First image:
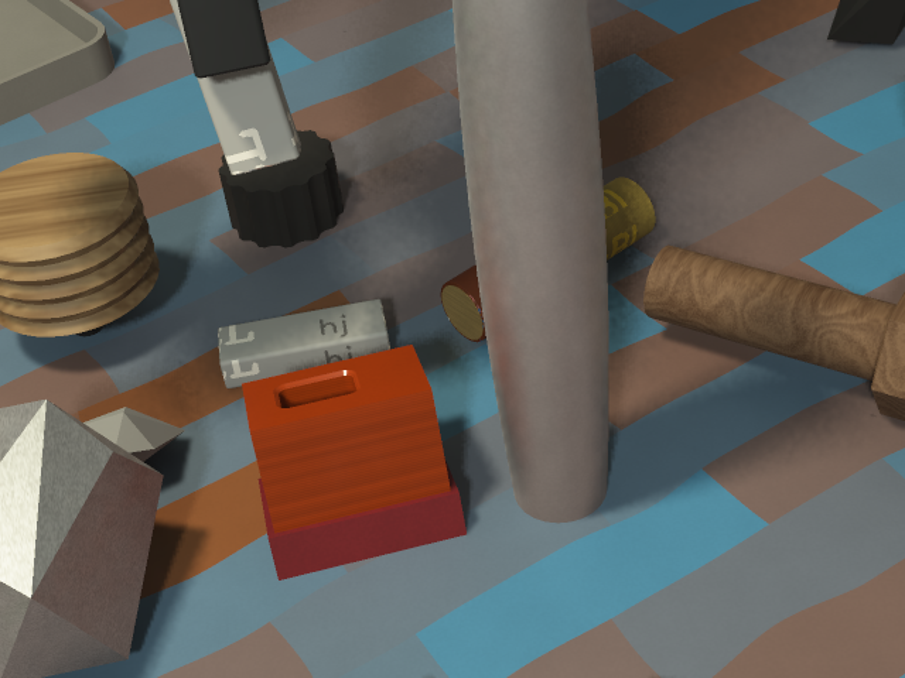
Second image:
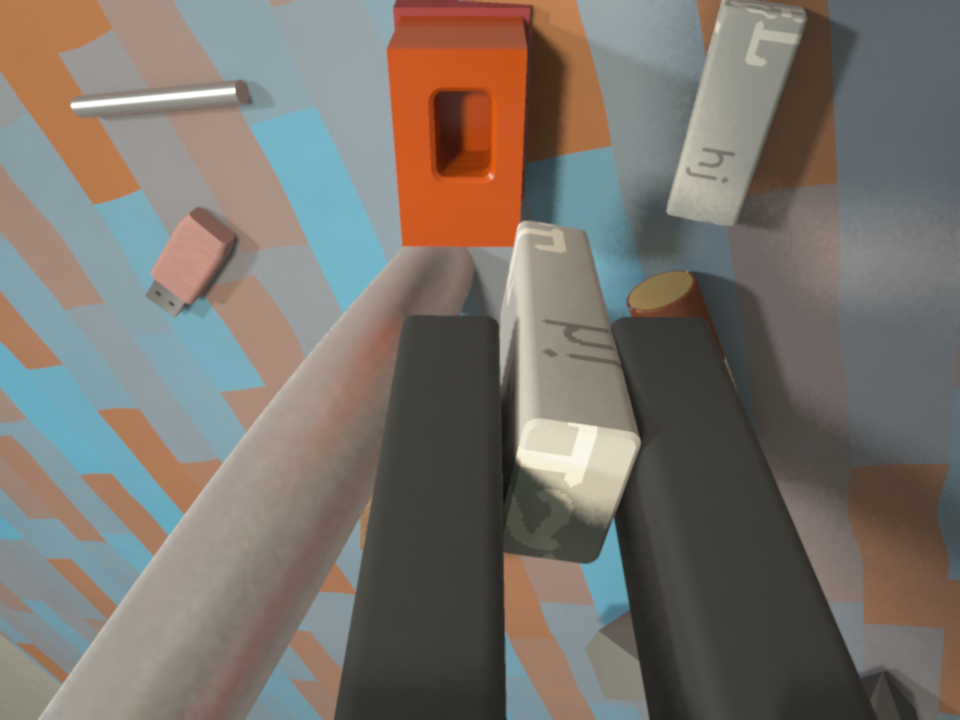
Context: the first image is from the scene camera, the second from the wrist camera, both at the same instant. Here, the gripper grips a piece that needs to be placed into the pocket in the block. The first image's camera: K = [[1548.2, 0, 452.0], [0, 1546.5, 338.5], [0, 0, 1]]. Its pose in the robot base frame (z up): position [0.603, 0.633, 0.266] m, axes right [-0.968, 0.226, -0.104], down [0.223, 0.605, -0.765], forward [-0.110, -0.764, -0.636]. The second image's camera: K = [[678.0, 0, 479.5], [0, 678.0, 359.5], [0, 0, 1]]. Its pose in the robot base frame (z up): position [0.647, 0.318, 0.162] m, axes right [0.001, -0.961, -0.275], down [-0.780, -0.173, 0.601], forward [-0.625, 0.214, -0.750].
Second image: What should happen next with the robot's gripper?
Swing the piece's rear end 6 deg away from the camera, pivoting on its tip. Roll it 9 deg counterclockwise, as seen from its rear end. Shift the piece 13 mm left and 1 mm towards the camera. Then guide it straight in.

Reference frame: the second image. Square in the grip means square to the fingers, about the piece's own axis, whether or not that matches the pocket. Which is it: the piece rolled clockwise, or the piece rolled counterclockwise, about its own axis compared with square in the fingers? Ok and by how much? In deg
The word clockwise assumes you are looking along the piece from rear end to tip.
Clockwise, 9 deg
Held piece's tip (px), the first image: (266, 160)
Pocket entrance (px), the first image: (316, 388)
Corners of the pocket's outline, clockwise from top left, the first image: (276, 387), (350, 370), (357, 390), (281, 407)
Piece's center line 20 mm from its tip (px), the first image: (238, 77)
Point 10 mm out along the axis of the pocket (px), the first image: (308, 350)
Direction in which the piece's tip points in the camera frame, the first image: [0.26, 0.86, 0.44]
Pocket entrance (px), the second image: (463, 137)
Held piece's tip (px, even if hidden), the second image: (542, 276)
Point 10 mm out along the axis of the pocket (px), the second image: (461, 157)
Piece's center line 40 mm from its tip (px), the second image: (560, 463)
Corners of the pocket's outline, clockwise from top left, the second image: (432, 92), (492, 92), (491, 179), (436, 179)
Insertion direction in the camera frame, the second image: [0.01, -0.63, 0.78]
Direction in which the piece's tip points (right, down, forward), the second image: [0.04, -0.54, 0.84]
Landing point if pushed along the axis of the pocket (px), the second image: (527, 140)
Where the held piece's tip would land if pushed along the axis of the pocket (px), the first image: (312, 366)

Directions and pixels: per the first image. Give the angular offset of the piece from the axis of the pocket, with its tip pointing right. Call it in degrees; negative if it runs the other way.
6
